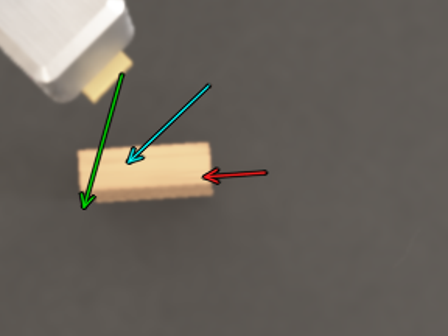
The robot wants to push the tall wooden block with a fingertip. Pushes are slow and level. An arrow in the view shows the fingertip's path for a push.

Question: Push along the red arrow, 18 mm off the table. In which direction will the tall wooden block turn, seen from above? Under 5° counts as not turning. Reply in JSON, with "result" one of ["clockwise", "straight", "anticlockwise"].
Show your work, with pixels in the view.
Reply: The push goes from [265, 172] to [205, 176].
In the view, it goes mostly left.
The center of mass is at [149, 174]. Projected to the push's height, it's at [152, 178].
The push's line passes through the center of mass.
Pushing left, through the center of mass, slides it with almost no turn.
Answer: {"result": "straight"}
